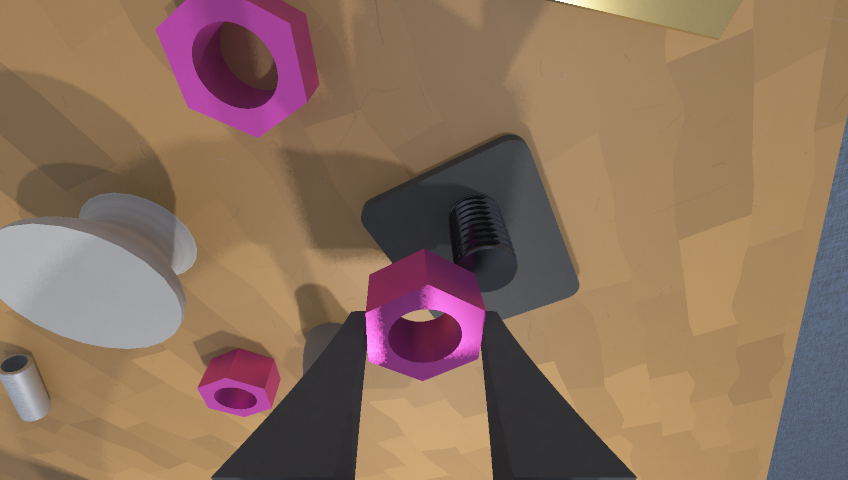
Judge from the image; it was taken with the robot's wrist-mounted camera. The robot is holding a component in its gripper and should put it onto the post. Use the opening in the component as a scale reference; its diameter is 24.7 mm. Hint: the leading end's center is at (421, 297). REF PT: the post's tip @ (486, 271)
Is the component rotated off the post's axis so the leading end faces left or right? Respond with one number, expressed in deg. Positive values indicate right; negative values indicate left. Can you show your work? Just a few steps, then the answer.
Leading end at (421, 297)
20 mm back along its center line: (425, 336)
If it were straight, that would be at (422, 340)
The difference has a component of 3.4 px right
At about 2.97 px/mm, that's 3.4 / 2.97 = 1.1 mm
Its tail end leans asin(1.1 / 20) = 3° that way, so its leading end points left
Final answer: -3
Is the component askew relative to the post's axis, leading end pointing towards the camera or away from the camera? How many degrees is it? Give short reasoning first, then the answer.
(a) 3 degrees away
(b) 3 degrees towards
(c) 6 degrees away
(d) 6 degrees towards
Leading end at (421, 297)
20 mm back along its center line: (425, 336)
If it were straight, that would be at (422, 340)
The difference has a component of 3.9 px towards the camera
At about 1.9 px/mm, that's 3.9 / 1.9 = 2.1 mm
Its tail end leans asin(2.1 / 20) = 6° that way, so its leading end points away from the camera
Final answer: c
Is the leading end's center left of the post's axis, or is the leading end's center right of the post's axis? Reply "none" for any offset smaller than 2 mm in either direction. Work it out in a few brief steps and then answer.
Leading end at (421, 297), post at (486, 271)
Gap along the axis ≈ 2.6 mm
Pushed straight on, it lands at (421, 292)
Its miss has a component of 67.4 px left
Scale that way ≈ 2.66 px/mm
Offset = 67.4 / 2.66 = 25.3 mm
Final answer: Left
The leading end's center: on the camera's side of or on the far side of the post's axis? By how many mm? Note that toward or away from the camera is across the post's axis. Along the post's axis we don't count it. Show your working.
Leading end at (421, 297), post at (486, 271)
Gap along the axis ≈ 2.6 mm
Pushed straight on, it lands at (421, 292)
Its miss has a component of 13.6 px away from the camera
Scale that way ≈ 1.91 px/mm
Offset = 13.6 / 1.91 = 7.1 mm
Final answer: 7.1 mm to the far side
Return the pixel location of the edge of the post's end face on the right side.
(516, 268)
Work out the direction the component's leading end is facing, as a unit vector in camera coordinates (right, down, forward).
[-0.06, -0.52, 0.85]
